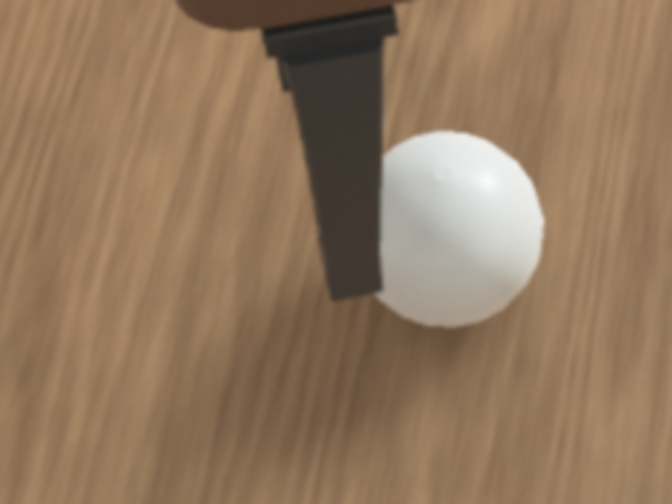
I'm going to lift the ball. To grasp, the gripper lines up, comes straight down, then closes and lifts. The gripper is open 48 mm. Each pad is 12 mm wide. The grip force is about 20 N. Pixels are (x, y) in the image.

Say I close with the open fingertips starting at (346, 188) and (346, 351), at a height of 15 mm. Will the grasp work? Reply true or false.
false
